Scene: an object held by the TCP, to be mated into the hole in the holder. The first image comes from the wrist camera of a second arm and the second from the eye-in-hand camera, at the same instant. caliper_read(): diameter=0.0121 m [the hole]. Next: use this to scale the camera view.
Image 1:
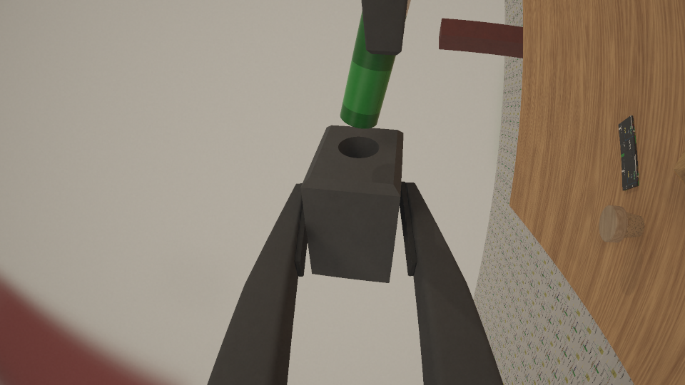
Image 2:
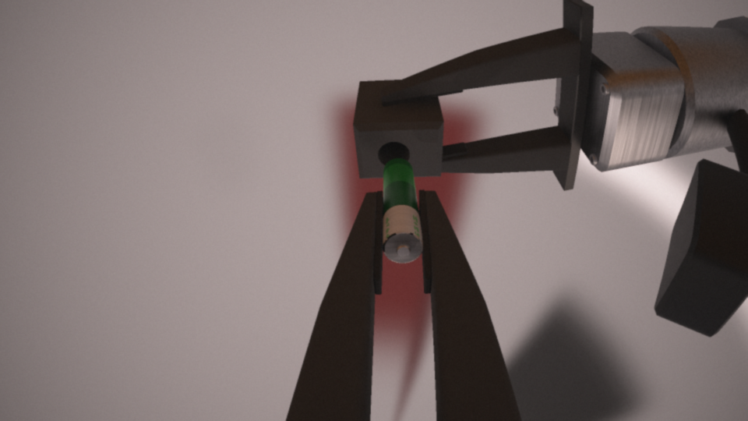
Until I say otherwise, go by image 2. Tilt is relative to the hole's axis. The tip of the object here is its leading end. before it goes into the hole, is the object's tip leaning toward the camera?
no
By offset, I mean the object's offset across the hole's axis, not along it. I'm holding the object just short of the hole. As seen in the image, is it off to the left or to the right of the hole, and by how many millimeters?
To the right, 1 mm
